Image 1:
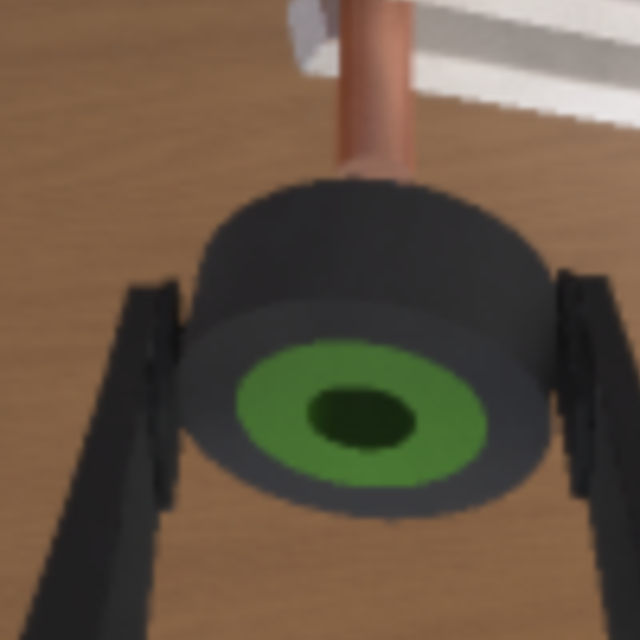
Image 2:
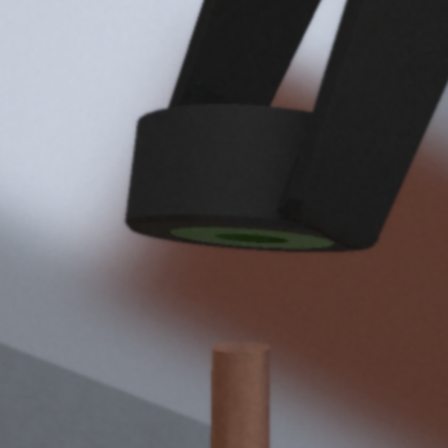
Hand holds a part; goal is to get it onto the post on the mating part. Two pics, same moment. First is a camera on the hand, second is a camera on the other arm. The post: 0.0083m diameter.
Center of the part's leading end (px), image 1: (379, 294)
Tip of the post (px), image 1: (374, 178)
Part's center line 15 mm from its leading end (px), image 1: (361, 416)
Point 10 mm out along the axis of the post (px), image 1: (373, 258)
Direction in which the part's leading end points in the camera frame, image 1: [0.11, -0.76, 0.64]
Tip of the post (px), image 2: (240, 347)
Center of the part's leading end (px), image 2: (251, 238)
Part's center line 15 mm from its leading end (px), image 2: (259, 136)
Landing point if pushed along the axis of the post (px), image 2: (251, 347)
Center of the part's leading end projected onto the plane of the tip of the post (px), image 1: (380, 171)

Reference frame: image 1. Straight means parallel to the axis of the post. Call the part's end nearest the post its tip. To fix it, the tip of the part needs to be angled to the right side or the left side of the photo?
It needs to be angled to the left side.

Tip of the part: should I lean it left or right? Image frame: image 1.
Left.

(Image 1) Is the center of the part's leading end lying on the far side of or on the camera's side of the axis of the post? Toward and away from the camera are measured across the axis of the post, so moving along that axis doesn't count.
Camera's side

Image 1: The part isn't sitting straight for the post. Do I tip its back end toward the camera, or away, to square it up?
Away

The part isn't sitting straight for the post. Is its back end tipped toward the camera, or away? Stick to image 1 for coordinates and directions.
Toward

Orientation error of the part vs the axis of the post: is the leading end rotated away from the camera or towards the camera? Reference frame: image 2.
Towards

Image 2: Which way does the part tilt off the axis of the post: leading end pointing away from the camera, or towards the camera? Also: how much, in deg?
Towards, 10 degrees

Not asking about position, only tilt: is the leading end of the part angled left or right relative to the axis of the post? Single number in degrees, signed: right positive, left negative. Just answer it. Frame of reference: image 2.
-4

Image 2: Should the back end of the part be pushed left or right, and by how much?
Left, 4°
